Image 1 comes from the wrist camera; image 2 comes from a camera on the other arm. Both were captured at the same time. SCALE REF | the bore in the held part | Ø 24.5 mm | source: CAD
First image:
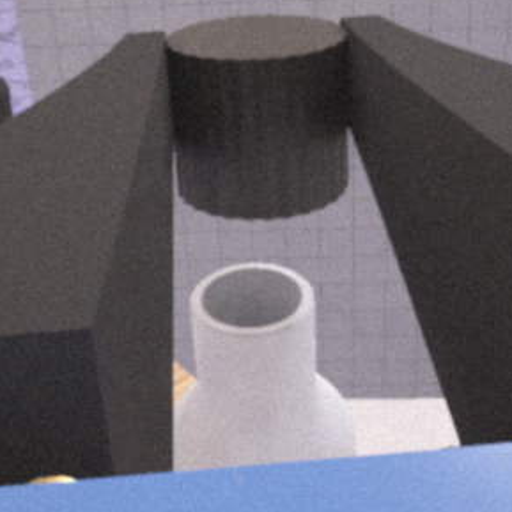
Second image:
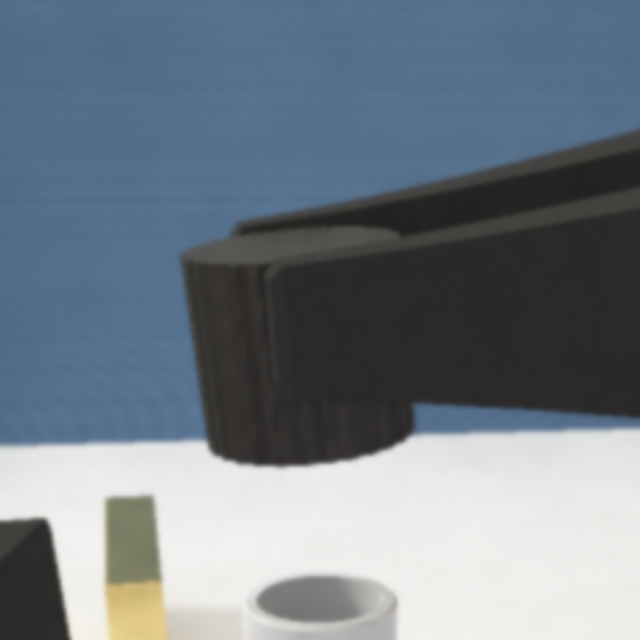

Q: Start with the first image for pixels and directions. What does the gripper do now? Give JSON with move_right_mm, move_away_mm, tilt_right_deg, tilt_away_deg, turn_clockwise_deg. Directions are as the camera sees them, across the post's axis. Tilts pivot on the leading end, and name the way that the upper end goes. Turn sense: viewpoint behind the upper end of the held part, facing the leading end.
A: {"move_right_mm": -3.2, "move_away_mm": -0.2, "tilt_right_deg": -1, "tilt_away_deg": -5, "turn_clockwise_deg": 0}
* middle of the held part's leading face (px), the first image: (262, 183)
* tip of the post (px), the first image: (251, 296)
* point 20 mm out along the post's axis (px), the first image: (245, 204)
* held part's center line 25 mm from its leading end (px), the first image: (256, 44)
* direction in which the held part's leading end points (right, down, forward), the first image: [0.05, 0.92, 0.38]
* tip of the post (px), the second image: (320, 598)
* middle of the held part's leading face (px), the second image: (312, 436)
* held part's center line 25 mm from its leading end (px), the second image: (292, 257)
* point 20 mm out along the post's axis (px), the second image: (317, 468)
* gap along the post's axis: 23.9 mm
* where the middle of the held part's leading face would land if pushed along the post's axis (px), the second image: (315, 590)
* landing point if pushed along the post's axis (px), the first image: (268, 294)
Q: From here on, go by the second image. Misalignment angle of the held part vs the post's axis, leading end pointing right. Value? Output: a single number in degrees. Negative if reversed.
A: 5
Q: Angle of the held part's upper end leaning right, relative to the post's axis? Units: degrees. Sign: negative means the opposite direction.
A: -5
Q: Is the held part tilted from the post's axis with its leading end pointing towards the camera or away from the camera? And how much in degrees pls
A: 0 degrees
